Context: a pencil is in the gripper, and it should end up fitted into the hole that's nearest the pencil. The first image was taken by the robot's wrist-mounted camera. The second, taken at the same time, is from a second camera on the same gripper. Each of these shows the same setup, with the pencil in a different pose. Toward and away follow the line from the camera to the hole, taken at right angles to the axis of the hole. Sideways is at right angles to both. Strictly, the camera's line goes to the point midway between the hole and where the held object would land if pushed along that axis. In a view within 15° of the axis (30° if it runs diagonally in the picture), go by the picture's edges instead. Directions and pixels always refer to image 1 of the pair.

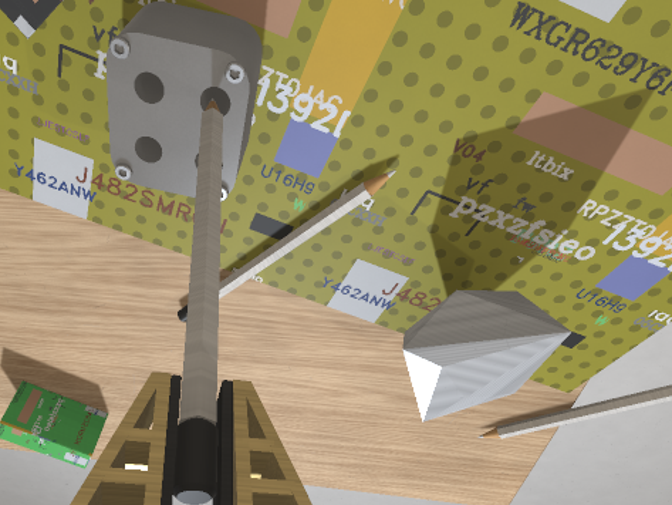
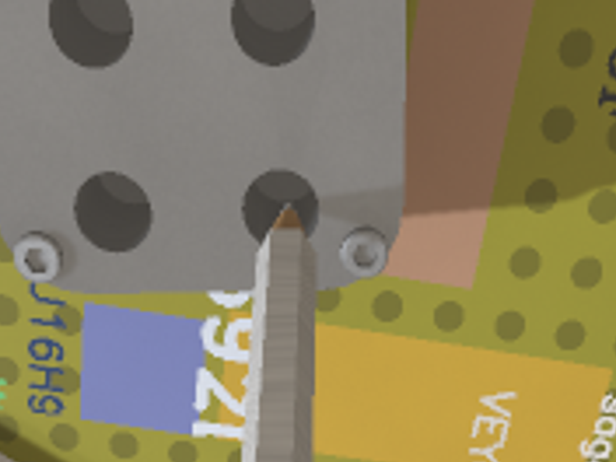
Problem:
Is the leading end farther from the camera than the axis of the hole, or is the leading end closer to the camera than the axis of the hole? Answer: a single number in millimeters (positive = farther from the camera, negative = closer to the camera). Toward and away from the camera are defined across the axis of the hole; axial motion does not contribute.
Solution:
-0.9

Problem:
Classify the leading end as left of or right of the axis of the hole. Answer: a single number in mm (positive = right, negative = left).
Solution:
-1.2

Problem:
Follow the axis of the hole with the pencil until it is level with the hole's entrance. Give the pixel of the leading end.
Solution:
(213, 98)

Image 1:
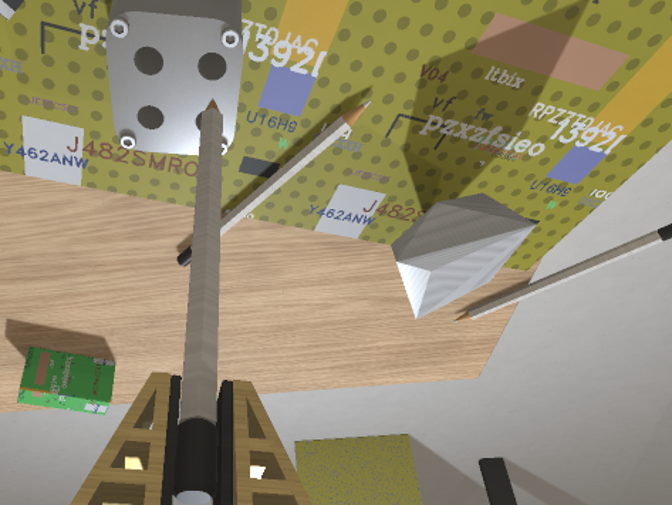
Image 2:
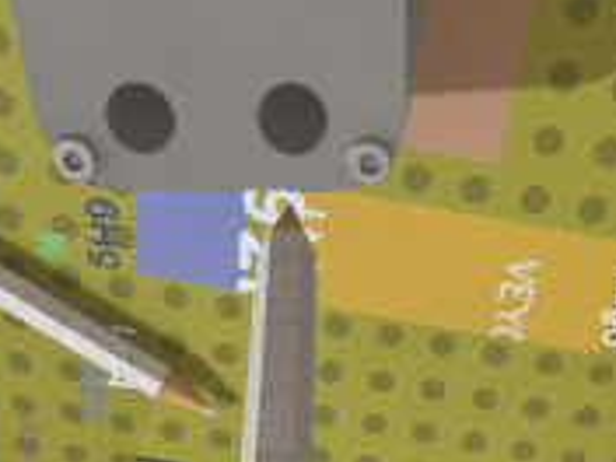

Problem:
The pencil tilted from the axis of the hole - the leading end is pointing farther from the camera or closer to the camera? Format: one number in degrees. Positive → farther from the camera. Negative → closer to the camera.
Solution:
+7

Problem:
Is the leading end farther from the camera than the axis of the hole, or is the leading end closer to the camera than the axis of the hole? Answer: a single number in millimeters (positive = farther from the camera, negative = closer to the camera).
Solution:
-2.9

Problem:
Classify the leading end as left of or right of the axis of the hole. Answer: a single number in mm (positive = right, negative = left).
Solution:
+0.3

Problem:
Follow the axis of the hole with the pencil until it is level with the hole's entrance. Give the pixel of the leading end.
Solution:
(213, 59)

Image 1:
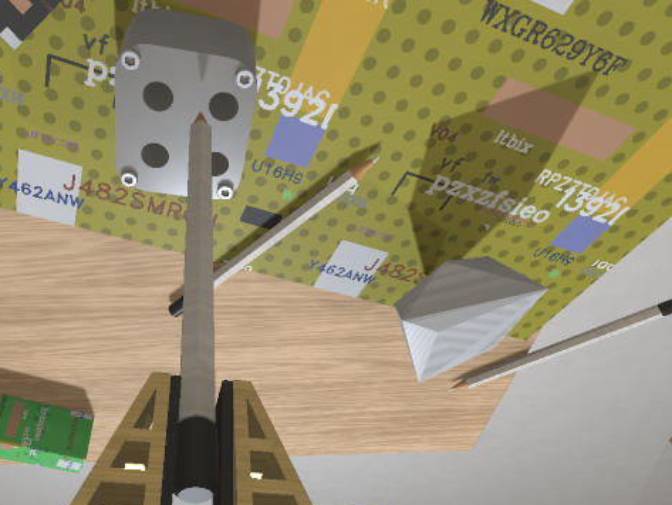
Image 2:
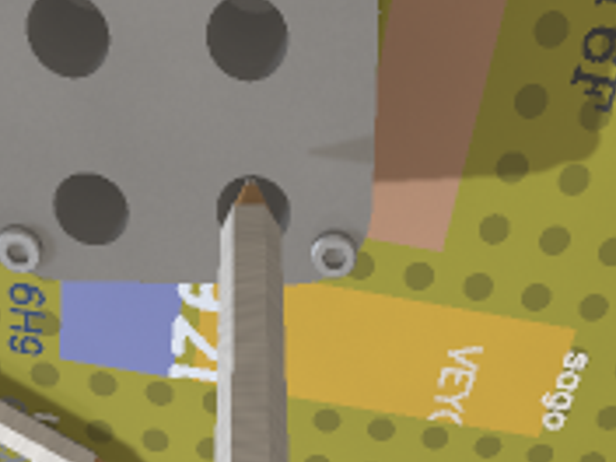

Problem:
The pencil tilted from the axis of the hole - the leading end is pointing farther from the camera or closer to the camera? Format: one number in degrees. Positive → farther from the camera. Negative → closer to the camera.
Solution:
+2

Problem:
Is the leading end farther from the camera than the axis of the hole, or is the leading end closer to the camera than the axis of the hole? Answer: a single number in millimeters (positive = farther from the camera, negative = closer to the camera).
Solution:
-0.8

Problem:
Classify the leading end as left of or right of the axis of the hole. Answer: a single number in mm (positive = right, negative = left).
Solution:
-8.1

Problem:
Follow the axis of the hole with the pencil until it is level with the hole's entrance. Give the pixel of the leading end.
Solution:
(201, 103)

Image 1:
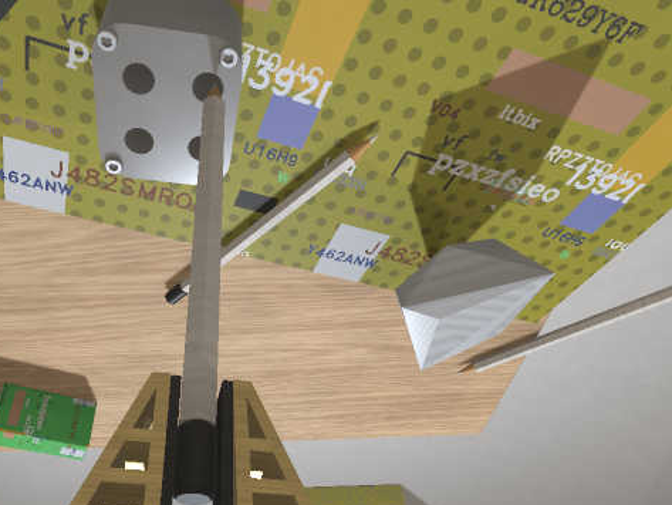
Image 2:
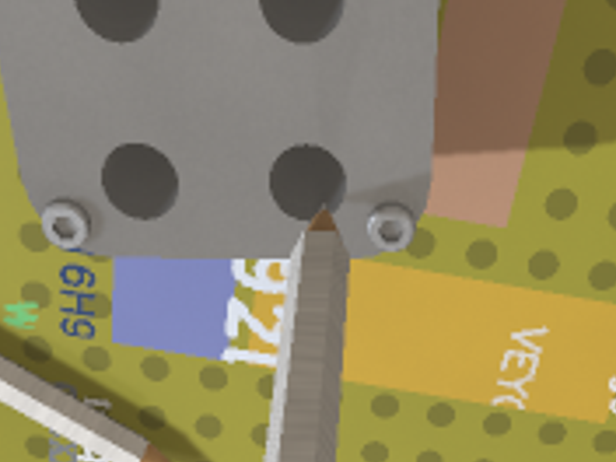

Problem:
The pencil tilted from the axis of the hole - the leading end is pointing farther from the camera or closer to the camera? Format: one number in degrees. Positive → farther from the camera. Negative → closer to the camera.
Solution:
0

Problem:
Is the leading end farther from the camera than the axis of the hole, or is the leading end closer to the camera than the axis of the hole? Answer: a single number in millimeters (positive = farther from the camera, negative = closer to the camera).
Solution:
-2.4

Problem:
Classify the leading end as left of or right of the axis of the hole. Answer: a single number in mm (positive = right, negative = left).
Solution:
+2.3

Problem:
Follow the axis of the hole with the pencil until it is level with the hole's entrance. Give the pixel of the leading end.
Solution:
(215, 82)
